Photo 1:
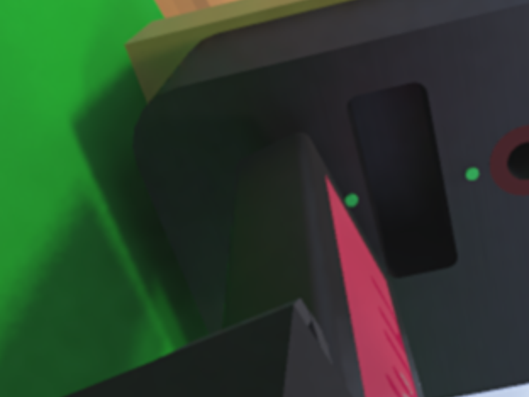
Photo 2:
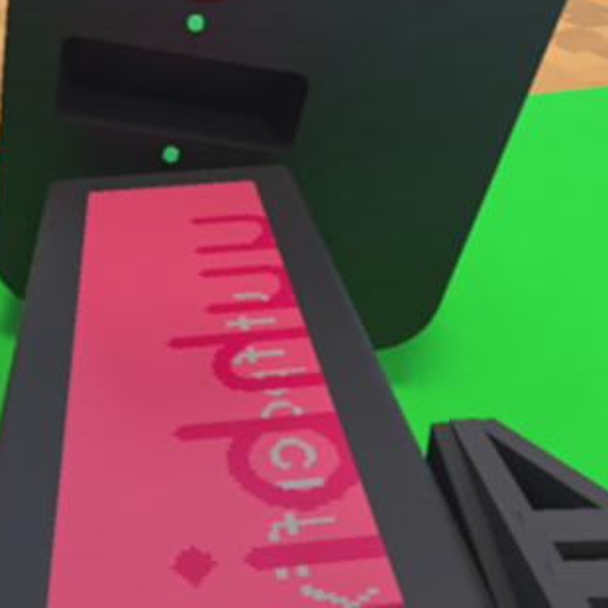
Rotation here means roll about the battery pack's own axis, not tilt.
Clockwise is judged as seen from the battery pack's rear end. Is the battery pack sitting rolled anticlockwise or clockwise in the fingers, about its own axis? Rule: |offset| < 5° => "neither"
neither
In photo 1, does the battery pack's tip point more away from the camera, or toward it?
away
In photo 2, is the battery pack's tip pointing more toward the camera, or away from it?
away
